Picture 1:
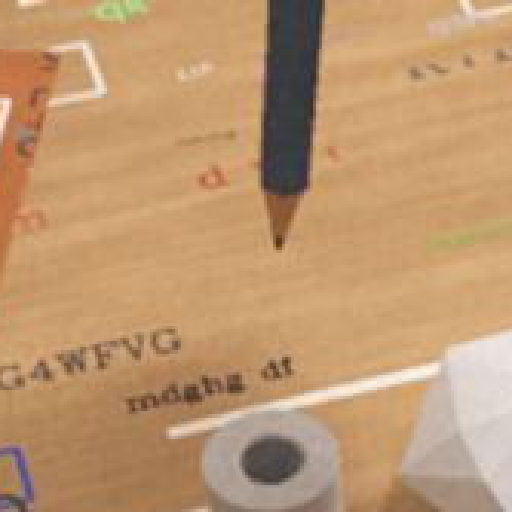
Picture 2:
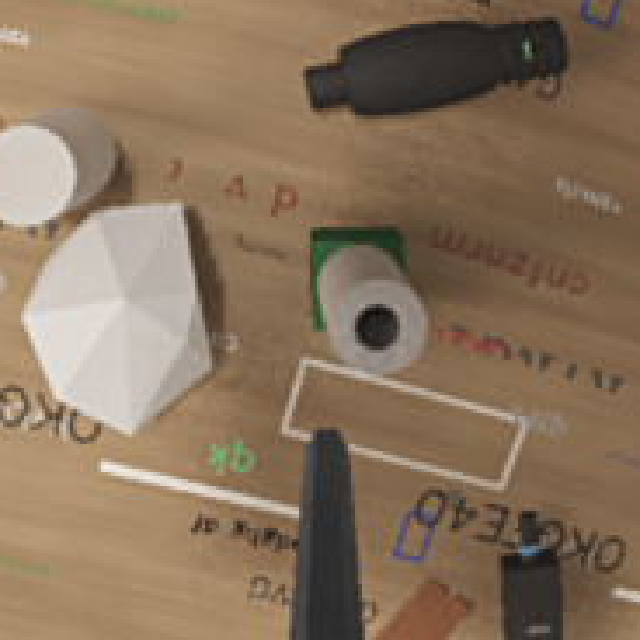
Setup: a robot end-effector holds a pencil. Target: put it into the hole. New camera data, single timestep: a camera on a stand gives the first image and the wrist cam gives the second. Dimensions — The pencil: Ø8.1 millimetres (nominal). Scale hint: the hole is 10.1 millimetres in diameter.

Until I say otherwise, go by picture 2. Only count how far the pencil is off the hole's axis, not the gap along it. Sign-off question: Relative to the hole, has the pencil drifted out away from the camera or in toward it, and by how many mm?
Out away from the camera, 10.3 mm
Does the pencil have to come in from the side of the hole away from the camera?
Yes
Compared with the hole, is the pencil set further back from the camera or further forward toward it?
Further back
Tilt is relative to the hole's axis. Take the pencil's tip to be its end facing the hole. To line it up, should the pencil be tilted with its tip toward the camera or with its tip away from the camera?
Tilt it 8.7° with its tip toward the camera.
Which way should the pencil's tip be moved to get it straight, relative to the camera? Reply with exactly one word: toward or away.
toward
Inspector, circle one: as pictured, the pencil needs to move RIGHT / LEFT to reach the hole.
Right
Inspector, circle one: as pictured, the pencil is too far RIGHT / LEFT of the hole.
Left
